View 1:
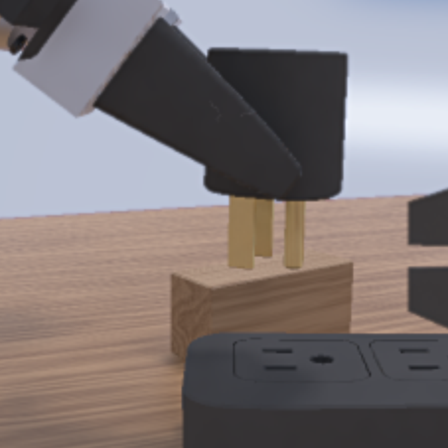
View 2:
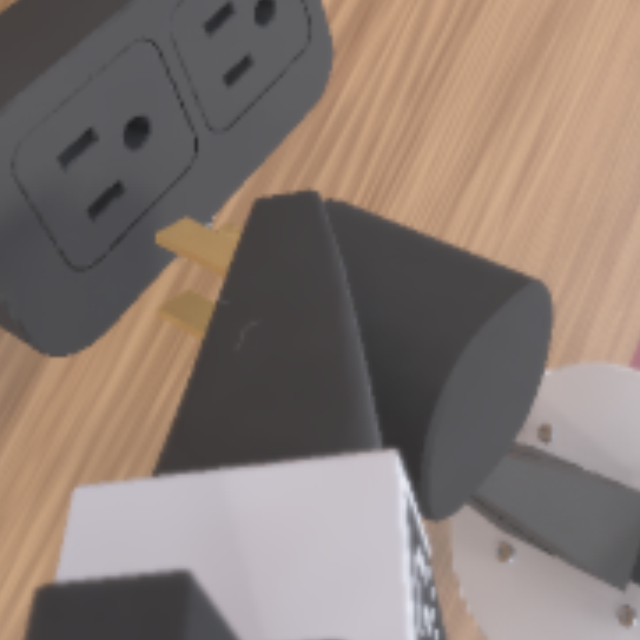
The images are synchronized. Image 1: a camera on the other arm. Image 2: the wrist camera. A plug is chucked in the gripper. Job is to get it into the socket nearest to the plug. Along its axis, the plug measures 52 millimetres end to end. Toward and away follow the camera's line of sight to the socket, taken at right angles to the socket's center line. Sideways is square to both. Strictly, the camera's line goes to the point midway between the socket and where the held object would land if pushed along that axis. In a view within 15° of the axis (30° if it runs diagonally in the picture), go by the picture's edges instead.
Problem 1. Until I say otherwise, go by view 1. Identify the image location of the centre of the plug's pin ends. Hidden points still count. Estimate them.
(270, 264)
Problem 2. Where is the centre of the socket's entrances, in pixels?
(298, 359)
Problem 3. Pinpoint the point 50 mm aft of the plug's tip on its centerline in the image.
(277, 56)
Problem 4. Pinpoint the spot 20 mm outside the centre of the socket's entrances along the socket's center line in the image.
(301, 283)
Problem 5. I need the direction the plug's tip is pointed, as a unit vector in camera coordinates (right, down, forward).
[-0.04, 0.98, 0.22]
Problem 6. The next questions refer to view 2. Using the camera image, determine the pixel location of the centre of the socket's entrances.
(114, 155)
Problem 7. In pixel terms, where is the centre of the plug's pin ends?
(194, 251)
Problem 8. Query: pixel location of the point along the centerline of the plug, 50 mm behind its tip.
(484, 394)
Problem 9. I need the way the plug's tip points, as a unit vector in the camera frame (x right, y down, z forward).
[-0.79, -0.25, 0.55]
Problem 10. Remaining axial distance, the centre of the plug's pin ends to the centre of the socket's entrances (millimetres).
25.4 mm
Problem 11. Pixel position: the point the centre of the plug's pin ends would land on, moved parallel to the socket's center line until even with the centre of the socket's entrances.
(87, 199)
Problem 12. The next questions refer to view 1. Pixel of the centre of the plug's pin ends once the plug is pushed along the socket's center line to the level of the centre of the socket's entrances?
(267, 362)
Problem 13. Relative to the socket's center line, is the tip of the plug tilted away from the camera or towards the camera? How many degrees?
away, 1°
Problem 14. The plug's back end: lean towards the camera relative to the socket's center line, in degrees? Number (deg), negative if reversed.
1
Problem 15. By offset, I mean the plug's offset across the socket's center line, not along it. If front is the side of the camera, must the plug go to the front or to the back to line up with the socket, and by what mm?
To the back, 3.6 mm.
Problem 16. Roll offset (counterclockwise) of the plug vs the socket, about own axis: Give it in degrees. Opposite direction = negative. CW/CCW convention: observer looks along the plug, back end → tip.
-23
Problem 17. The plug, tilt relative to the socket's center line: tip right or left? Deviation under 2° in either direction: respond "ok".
ok
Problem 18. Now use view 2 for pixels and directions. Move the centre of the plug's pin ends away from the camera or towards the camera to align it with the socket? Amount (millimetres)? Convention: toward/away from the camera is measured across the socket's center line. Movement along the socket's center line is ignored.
away, 1.1 mm
